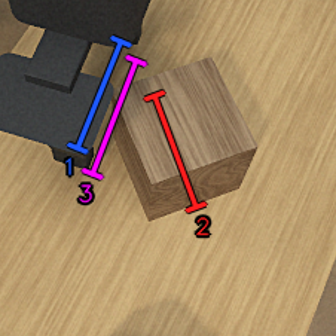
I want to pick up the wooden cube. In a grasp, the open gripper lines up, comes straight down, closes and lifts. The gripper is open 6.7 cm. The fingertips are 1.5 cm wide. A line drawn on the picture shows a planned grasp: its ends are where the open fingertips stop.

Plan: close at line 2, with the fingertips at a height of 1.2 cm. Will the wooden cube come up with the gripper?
Yes.
